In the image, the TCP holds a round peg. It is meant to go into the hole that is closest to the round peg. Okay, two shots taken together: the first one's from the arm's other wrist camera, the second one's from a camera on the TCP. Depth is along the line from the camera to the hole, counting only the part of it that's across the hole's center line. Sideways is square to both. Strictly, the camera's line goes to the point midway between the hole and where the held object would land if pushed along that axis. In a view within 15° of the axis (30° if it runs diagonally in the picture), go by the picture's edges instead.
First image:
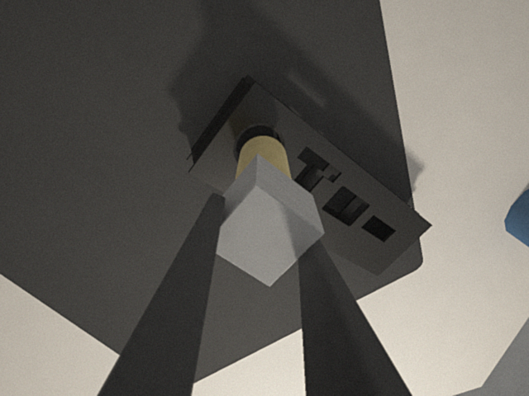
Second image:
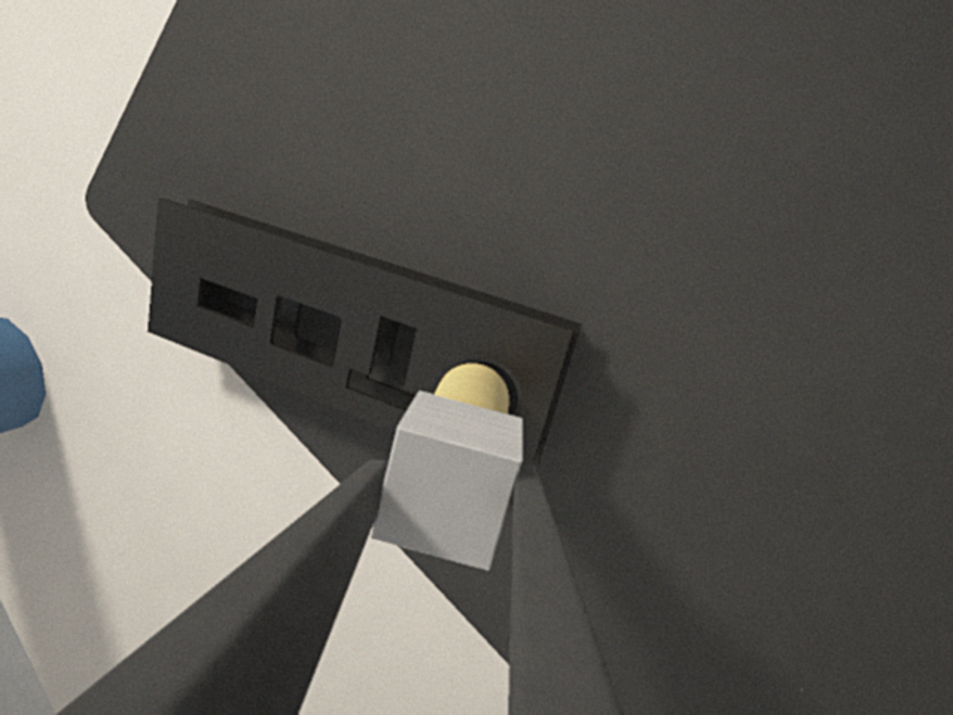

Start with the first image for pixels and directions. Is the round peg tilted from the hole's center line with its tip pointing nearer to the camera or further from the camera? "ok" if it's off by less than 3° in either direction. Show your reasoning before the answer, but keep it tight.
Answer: Tip at x=263, y=158
50 mm back along its center line: x=263, y=192
If it were straight, that would be at x=289, y=201
The difference has a component of 18.8 px nearer to the camera
At about 1.7 px/mm, that's 18.8 / 1.7 = 11.1 mm
Its tail end leans asin(11.1 / 50) = 13° that way, so its tip points further from the camera
Final answer: Further

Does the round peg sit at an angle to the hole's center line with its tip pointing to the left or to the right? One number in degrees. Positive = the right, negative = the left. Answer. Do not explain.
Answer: 9

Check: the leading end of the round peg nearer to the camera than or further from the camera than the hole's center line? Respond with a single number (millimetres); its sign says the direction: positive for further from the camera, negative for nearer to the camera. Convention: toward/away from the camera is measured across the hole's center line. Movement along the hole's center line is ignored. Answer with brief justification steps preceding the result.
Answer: The first image: tip at x=263, y=158, hole at x=259, y=148
The second image: tip at x=472, y=397, hole at x=483, y=397
Let g be the gap along the axis, d the offset away from the first image's camera, and s the offset to the right in the first image
s ≈ -1.0 mm
In the first image it looks 6.1 mm out along the axis: 0.46 g + 0.89 d = 6.1
In the second image it looks -2.3 mm across the axis (down is positive): -0.98 d + 0.2 s = -2.3
Solving: g = 9.1 mm, d = 2.1 mm
Final answer: 2.1
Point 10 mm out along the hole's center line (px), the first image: x=263, y=155
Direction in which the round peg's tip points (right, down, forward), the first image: [-0.01, -0.44, 0.90]
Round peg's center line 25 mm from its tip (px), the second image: x=467, y=417
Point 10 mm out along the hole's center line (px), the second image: x=474, y=403
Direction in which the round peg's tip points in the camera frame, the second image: [0.06, -0.22, 0.97]
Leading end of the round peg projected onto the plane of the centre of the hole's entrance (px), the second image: x=480, y=391
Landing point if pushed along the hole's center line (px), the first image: x=259, y=151
